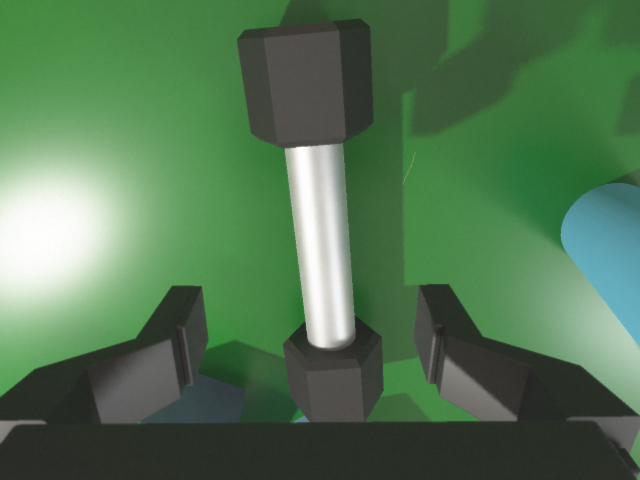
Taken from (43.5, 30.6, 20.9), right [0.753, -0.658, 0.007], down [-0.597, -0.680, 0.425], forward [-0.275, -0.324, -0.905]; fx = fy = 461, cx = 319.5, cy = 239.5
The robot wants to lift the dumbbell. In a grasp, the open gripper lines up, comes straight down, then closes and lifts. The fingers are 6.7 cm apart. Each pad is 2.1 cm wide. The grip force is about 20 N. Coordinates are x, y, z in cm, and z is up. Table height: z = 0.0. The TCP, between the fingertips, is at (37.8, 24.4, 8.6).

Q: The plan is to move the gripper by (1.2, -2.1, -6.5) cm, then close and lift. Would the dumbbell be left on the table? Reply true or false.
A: false

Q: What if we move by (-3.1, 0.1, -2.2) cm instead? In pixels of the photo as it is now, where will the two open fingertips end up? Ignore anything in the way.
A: (160, 325) and (337, 324)

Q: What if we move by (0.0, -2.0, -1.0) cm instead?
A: (253, 332) and (443, 331)
